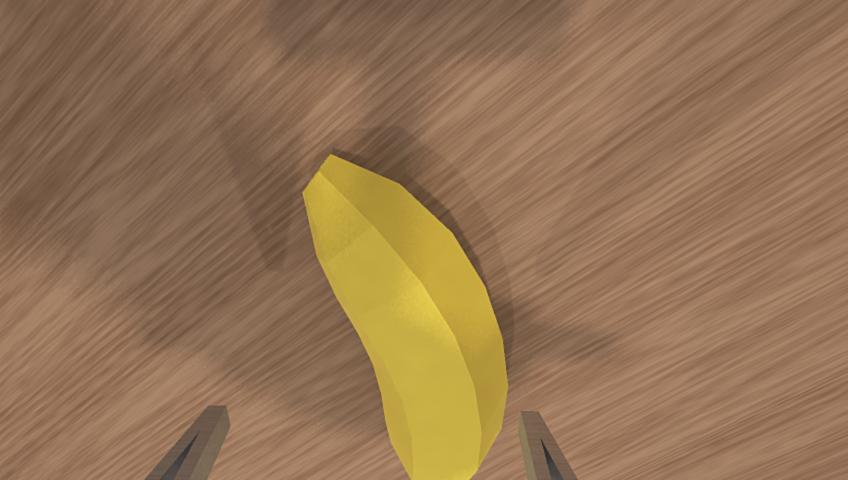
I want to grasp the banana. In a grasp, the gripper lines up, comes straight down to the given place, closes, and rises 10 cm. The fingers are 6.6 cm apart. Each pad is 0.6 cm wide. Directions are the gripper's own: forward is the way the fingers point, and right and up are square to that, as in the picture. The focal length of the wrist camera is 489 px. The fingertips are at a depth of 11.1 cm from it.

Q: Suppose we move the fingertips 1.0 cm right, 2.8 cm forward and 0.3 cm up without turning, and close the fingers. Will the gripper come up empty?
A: No

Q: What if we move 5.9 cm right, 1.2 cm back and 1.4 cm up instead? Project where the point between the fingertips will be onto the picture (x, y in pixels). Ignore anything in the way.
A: [669, 418]

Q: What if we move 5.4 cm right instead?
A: [610, 422]
